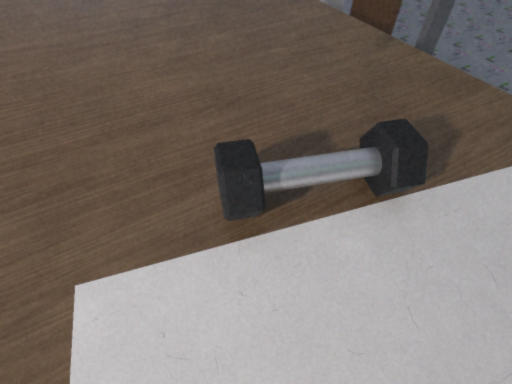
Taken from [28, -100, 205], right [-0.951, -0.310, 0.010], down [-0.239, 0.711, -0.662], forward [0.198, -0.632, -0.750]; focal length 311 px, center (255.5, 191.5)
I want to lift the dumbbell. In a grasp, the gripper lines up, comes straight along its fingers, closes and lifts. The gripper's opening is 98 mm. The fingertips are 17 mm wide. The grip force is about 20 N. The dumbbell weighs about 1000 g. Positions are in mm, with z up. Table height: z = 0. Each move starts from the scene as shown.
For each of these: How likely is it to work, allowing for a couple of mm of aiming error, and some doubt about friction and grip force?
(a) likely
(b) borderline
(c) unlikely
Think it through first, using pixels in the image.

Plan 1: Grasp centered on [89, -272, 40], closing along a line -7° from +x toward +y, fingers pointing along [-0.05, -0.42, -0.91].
Open fingertips: [195, 139] and [308, 176]
Their height above the table: 40 mm
Way in: clear.
The fingers overlap it by 21 mm from their tips.
They meet a corner or a slope.
That's too steep for friction to hold.
Answer: c

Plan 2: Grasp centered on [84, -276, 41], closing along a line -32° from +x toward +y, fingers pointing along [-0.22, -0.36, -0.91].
Open fingertips: [219, 123] and [299, 188]
Their height above the table: 41 mm
Way in: clear.
The fingers overlap it by 20 mm from their tips.
They meet a corner or a slope.
That's too steep for friction to hold.
Answer: c

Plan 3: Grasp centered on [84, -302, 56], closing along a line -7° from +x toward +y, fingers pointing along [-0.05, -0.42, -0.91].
Open fingertips: [213, 103] and [324, 135]
Their height above the table: 56 mm
Way in: clear.
Between the pads: nothing. They close 17 mm short of it.
Answer: c

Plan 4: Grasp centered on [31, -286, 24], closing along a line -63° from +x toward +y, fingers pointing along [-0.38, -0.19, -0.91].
Open fingertips: [305, 138] and [341, 223]
Their height above the table: 24 mm
Way in: clear.
The fingers overlap it by 22 mm from their tips.
Width at the pads: 24 mm
Once gripped, the pads press on it head-on.
Weight: about 1000 g
Center of mass: [317, 169]
The pads can hold that.
Answer: a

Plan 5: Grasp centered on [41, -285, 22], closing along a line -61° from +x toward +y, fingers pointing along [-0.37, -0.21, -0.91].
Open fingertips: [293, 138] and [329, 222]
Their height above the table: 22 mm
Way in: clear.
The fingers overlap it by 23 mm from their tips.
Width at the pads: 24 mm
Once gripped, the pads press on it head-on.
Weight: about 1000 g
Center of mass: [317, 169]
The pads can hold that.
Answer: a

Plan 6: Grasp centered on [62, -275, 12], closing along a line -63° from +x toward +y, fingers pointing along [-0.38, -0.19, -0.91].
Open fingertips: [268, 148] and [293, 234]
Their height above the table: 12 mm
Way in: clear.
The fingers overlap it by 52 mm from their tips.
Width at the pads: 35 mm
Once gripped, the pads press on it head-on.
Weight: about 1000 g
Center of mass: [317, 169]
The pads can hold that.
Answer: a
